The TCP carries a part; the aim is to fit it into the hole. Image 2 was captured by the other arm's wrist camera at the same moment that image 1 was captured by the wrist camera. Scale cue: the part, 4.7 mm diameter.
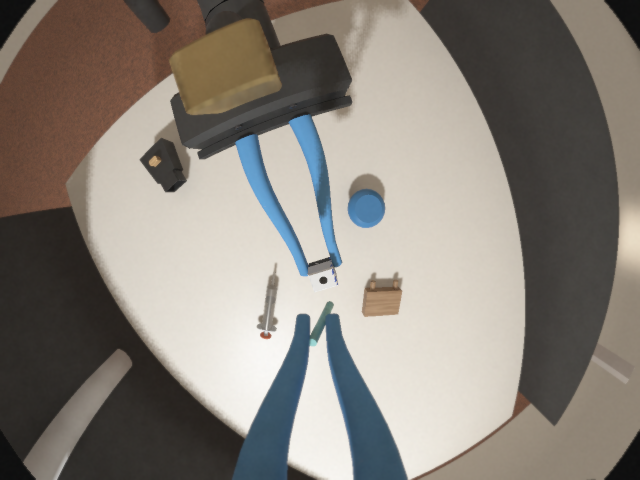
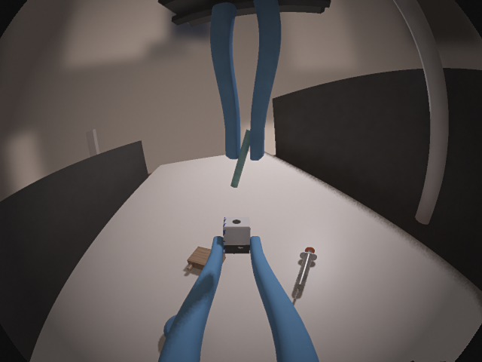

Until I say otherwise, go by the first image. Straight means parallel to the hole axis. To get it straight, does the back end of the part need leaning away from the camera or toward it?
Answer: Away from the camera
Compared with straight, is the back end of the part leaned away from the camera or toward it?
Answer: Toward the camera
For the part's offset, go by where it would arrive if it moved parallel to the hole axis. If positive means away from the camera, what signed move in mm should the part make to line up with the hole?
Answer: -5.7 mm
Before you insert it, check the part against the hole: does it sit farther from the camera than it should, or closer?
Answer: Farther
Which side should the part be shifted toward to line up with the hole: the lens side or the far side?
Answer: the lens side
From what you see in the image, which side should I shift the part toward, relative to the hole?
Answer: The left
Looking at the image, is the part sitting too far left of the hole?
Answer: No
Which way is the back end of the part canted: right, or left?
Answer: It's canted left.
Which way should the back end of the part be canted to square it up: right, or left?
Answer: It should be canted right.
